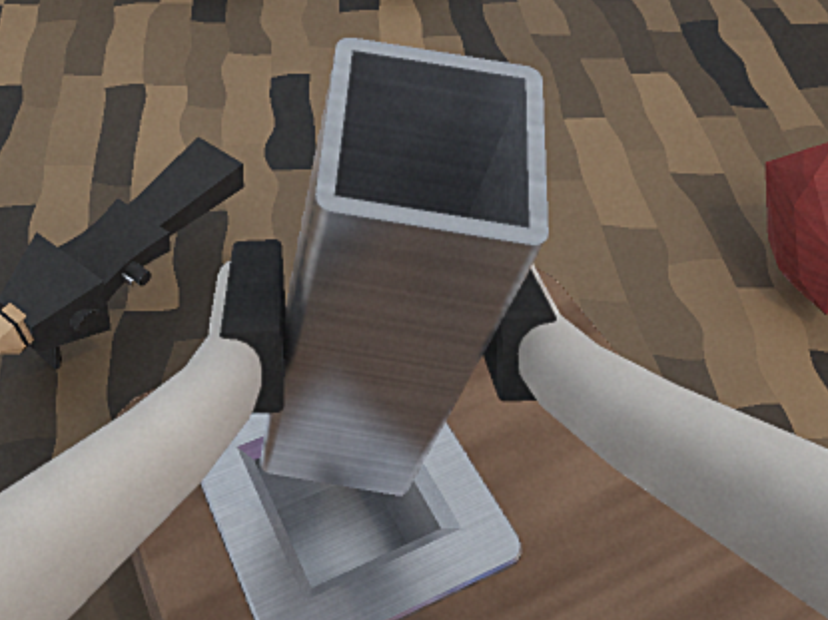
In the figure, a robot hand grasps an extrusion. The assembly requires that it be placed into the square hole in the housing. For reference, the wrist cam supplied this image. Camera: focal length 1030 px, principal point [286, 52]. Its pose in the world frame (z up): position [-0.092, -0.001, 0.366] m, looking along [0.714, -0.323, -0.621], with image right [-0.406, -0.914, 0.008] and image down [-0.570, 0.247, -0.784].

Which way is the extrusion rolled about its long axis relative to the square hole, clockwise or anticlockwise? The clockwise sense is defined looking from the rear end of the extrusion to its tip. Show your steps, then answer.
Across its tip, its midline runs from [269, 398] to [413, 422]
Matched to the square hole, that would run from [274, 437] to [405, 385]
So it's rolled about 31° clockwise
So: clockwise
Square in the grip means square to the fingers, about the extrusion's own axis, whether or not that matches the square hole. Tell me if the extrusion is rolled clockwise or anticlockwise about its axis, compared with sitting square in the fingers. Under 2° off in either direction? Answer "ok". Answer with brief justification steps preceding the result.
Across its tip, its midline runs from [269, 398] to [413, 422]
Square in the fingers, that would run from [268, 409] to [413, 411]
So it's rolled about 9° clockwise
So: clockwise
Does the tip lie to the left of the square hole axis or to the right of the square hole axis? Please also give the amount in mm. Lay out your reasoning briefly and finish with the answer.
Tip at [341, 410], square hole at [345, 486]
Gap along the axis ≈ 17.4 mm
Pushed straight in, it lands at [336, 477]
Its miss has a component of 9.8 px to the left
Scale that way ≈ 6.81 px/mm
Offset = 9.8 / 6.81 = 1.4 mm
So: left, 1.4 mm
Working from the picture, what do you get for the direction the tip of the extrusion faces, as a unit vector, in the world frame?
[0.20, 0.00, -0.98]
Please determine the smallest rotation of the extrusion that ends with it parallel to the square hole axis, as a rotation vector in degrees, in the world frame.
[0, 12, 0]
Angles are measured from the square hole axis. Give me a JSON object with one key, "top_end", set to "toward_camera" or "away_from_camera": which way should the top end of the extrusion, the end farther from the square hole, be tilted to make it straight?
{"top_end": "away_from_camera"}
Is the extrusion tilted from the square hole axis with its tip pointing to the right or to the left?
left
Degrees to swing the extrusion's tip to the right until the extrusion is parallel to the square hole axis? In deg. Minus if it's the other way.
6
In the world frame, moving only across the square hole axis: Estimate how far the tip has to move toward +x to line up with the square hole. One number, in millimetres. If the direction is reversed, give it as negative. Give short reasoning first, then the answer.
Move to the right ≈ 1.4 mm, along [-0.51, -0.86, 0.00]
Move away from the viewer ≈ -1.2 mm, along [0.86, -0.51, 0.00]
x: 1.4 × -0.51 + -1.2 × 0.86 = -1.7 mm
So: -1.7
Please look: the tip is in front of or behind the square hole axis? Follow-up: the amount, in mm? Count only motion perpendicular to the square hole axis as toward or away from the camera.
behind, 1.2 mm
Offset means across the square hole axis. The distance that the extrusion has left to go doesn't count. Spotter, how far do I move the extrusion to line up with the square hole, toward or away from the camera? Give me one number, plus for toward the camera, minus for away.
+1.2 mm
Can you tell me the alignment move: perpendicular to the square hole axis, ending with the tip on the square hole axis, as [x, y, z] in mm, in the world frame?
[-1.8, -0.6, 0.0]
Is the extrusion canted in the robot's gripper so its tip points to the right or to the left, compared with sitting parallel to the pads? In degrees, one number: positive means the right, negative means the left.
-8
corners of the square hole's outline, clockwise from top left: [253, 452], [375, 404], [442, 521], [311, 580]
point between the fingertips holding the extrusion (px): [372, 271]
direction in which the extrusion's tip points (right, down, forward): [-0.09, 0.65, 0.75]
